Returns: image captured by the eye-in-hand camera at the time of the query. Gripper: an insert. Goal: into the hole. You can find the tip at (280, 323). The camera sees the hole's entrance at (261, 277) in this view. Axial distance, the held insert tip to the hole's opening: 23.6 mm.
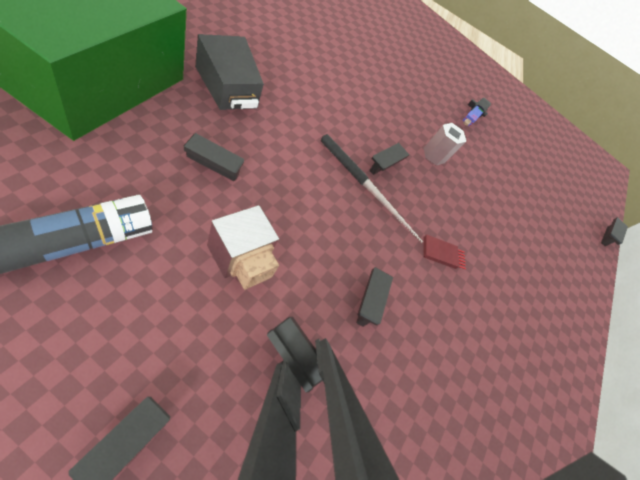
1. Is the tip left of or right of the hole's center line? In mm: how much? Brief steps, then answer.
Tip at (280, 323), hole at (261, 277)
Gap along the axis ≈ 23.6 mm
Pushed straight in, it lands at (255, 279)
Its miss has a component of 6.1 px left
Scale that way ≈ 2.14 px/mm
Offset = 6.1 / 2.14 = 2.9 mm
=> 2.9 mm left
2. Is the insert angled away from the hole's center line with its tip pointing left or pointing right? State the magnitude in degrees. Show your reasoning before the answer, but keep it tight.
Tip at (280, 323)
30 mm back along its center line: (319, 379)
If it were straight, that would be at (313, 383)
The difference has a component of 6.7 px right
At about 2.32 px/mm, that's 6.7 / 2.32 = 2.9 mm
Its back end leans asin(2.9 / 30) = 6° that way, so its tip points left
=> 6° left
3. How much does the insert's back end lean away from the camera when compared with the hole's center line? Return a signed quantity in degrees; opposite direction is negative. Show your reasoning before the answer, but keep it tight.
If it were straight, the insert would be seen about 84° from end-on
It's seen about 86° from end-on
Its back end leans 86 - 84 = 2° farther from the camera, so its tip points closer to the camera
=> 2
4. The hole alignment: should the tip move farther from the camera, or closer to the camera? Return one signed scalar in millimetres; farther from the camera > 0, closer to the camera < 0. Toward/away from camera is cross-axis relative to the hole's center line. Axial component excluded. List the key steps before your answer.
Tip at (280, 323), hole at (261, 277)
Gap along the axis ≈ 23.6 mm
Pushed straight in, it lands at (255, 279)
Its miss has a component of 0.7 px closer to the camera
Scale that way ≈ 0.51 px/mm
Offset = 0.7 / 0.51 = 1.4 mm
=> 1.4
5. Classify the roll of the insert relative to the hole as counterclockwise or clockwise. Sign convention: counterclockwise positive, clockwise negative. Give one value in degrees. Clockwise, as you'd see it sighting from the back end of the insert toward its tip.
40
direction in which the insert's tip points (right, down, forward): [-0.59, -0.78, 0.19]
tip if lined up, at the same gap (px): (285, 320)
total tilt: 6°
